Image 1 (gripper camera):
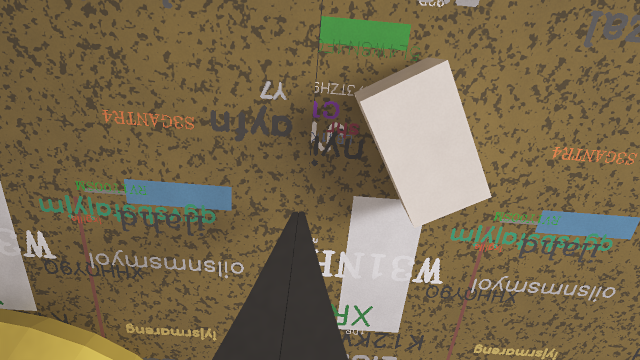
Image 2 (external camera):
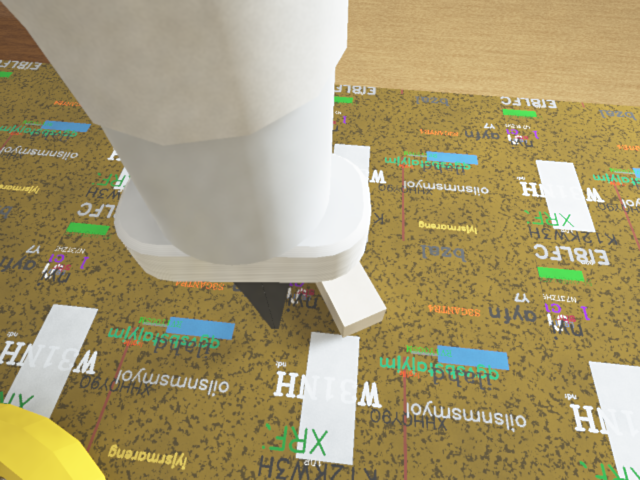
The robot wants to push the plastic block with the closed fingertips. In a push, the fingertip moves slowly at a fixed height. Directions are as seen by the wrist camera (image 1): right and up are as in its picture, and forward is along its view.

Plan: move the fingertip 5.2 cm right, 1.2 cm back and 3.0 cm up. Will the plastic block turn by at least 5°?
No

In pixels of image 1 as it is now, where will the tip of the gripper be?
[420, 146]

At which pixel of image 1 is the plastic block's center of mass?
[420, 143]
